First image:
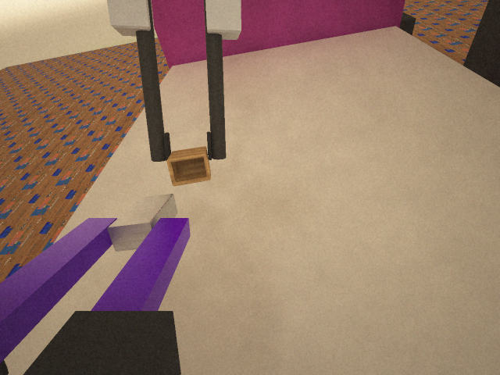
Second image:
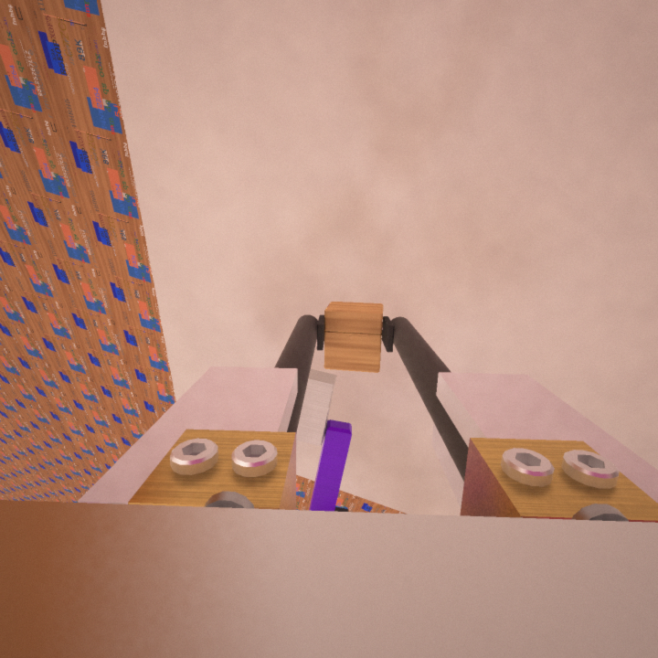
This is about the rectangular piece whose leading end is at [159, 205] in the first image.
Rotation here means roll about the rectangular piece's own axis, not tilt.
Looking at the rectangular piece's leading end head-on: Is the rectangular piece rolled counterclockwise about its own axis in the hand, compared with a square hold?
no
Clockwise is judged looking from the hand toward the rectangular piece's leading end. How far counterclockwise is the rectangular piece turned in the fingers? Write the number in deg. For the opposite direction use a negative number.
7
